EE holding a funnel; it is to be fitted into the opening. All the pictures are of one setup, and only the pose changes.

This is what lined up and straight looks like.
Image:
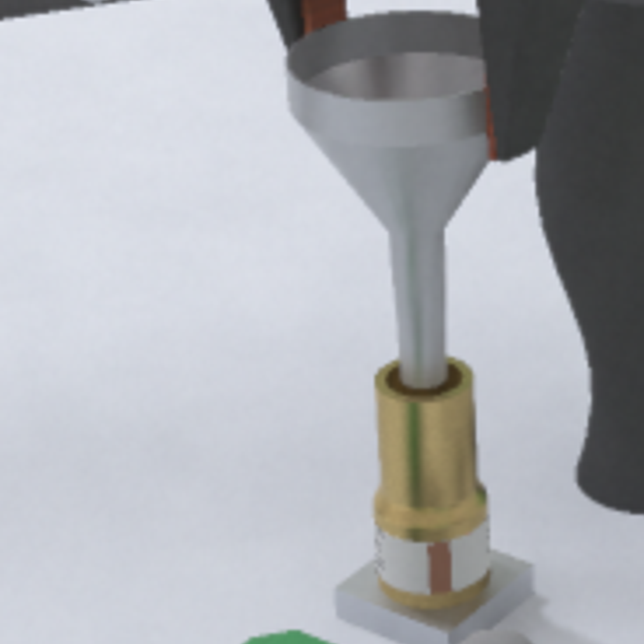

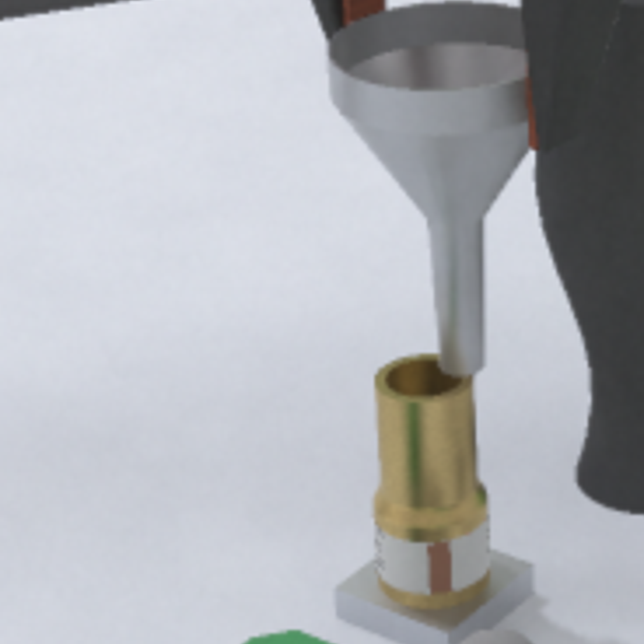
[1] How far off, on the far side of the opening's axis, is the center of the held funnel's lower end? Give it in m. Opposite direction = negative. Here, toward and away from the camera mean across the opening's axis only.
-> 0.005
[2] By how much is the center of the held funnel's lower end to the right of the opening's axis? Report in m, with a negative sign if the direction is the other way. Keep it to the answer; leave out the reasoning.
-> 0.009
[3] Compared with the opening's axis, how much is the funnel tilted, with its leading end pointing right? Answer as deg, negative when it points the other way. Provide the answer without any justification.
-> 0
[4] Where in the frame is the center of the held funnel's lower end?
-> (462,365)
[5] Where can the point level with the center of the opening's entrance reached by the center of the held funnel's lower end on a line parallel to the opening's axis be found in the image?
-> (462,365)
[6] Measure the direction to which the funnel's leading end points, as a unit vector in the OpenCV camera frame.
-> [0.03, 0.91, 0.40]

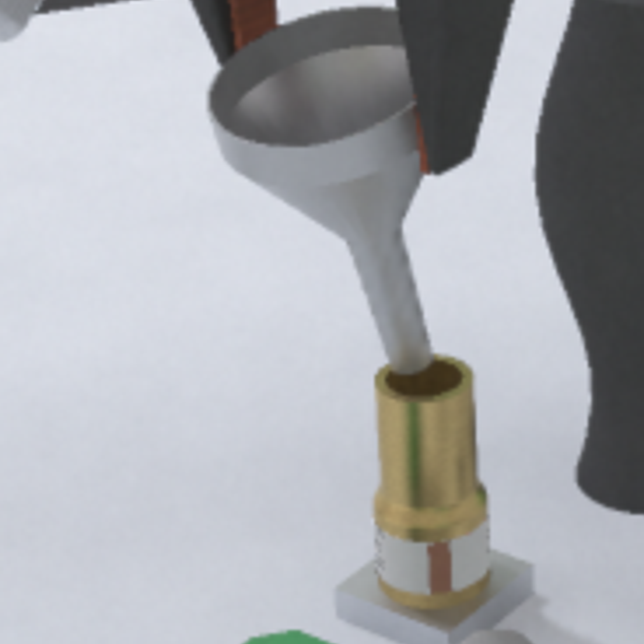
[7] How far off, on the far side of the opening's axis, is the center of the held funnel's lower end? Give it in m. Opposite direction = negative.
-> 0.003
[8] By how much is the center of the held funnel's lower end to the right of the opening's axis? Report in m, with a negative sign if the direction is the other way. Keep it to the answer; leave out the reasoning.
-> -0.003
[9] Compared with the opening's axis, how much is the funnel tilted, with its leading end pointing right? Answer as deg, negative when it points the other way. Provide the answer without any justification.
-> 11
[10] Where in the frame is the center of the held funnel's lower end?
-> (411,359)
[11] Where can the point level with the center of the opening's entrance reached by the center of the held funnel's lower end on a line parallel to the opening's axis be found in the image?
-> (412,371)
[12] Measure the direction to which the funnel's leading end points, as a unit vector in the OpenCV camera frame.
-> [0.20, 0.81, 0.55]

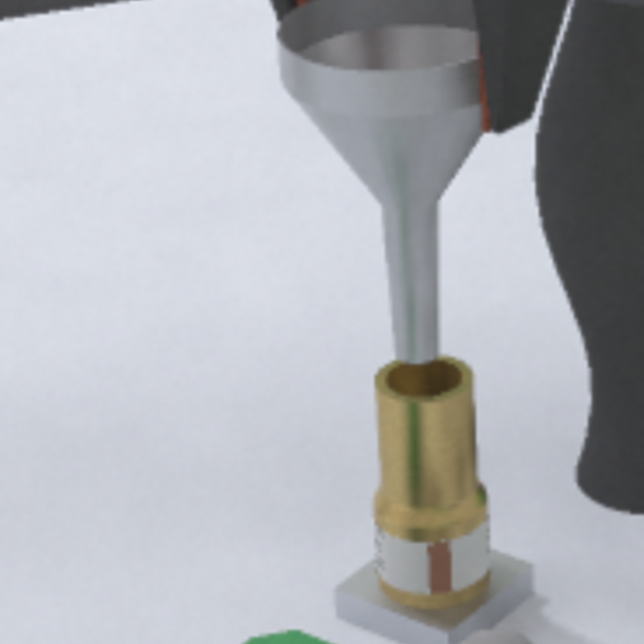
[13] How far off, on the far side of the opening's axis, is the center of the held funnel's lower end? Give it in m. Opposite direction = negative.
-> -0.001
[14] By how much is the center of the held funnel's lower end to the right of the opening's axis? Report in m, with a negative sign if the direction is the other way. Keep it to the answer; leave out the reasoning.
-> -0.001
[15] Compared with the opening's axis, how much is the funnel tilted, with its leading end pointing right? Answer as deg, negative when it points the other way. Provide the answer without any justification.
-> 0
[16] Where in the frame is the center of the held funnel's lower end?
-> (417,352)
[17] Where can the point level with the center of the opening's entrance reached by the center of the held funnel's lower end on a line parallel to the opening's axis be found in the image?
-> (418,381)
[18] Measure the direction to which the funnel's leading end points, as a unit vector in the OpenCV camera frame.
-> [0.03, 0.91, 0.40]

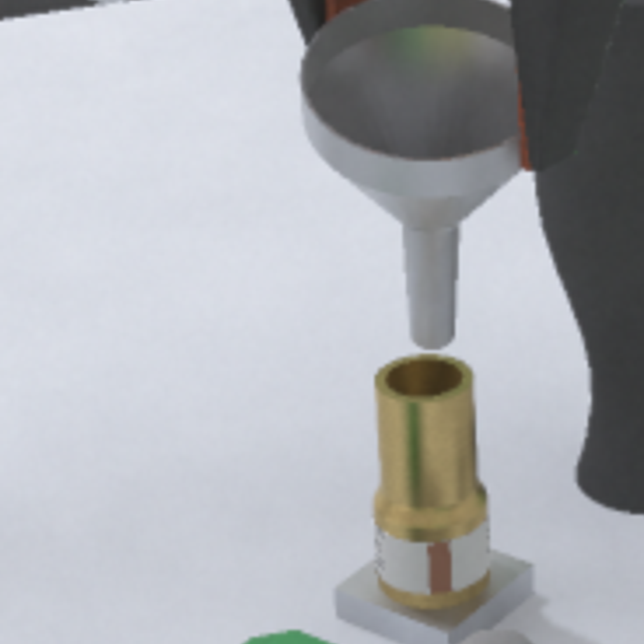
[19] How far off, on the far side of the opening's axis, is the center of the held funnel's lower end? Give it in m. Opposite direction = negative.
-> -0.002
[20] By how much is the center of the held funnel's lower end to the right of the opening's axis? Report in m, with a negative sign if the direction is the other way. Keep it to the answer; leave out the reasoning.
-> 0.002
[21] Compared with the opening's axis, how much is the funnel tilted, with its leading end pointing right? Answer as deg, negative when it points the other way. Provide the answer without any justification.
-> -1
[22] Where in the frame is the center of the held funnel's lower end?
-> (432,333)
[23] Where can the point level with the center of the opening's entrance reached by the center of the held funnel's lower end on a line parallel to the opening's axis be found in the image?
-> (434,382)
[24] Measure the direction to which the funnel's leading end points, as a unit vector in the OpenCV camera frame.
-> [-0.02, 0.72, 0.69]

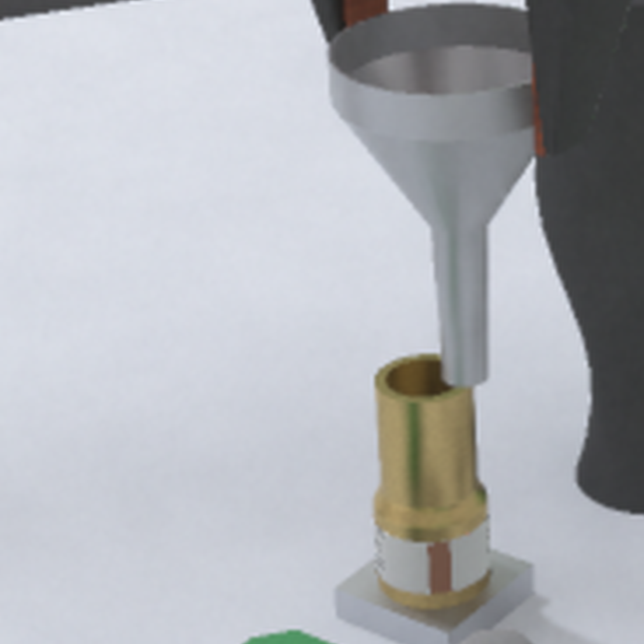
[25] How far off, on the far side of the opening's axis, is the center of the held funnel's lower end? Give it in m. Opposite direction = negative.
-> -0.009
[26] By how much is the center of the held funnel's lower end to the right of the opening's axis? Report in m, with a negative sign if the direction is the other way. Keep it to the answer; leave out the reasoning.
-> 0.009
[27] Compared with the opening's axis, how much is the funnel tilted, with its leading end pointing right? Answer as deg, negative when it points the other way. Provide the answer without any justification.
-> 0
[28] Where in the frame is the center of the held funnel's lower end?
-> (466,376)
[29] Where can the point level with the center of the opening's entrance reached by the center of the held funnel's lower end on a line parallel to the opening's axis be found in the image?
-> (466,394)
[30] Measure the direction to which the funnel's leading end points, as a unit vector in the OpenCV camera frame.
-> [0.03, 0.91, 0.40]
